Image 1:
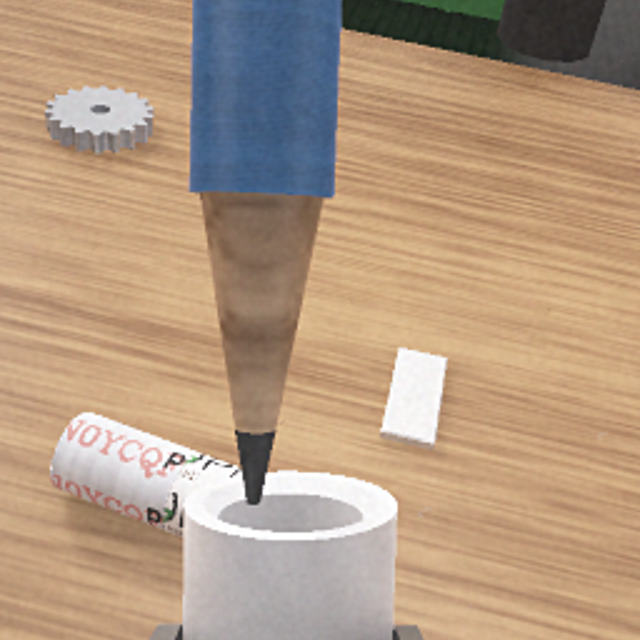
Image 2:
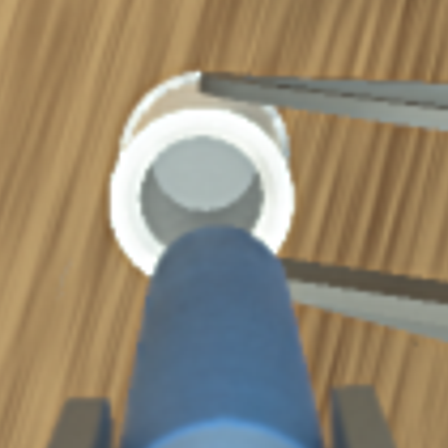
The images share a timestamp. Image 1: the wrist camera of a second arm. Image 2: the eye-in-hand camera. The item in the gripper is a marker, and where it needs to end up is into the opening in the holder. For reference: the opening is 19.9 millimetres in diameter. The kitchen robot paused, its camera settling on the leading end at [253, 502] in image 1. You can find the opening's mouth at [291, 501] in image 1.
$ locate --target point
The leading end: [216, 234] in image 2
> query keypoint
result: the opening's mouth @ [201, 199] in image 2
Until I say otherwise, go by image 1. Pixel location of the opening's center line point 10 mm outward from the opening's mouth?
[292, 429]
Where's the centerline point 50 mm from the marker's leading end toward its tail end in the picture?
[264, 118]
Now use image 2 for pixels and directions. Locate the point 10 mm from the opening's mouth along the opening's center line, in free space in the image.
[200, 211]
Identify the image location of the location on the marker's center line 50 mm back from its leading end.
[218, 314]
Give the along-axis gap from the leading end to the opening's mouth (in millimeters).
0.8 mm
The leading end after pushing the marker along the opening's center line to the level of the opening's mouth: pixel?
[216, 232]
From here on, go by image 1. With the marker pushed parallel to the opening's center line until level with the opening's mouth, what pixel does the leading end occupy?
[253, 508]
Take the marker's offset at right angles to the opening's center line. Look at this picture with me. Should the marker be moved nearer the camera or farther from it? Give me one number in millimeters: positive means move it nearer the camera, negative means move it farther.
-2.9 mm
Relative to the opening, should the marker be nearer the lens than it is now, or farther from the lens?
Farther
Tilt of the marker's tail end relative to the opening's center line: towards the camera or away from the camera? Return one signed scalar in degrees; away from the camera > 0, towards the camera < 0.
0
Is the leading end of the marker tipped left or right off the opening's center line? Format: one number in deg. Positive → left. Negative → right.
1
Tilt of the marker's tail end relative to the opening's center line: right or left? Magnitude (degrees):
right, 1°
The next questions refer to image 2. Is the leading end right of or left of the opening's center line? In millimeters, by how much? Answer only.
right, 2.4 mm
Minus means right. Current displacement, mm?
-2.4 mm
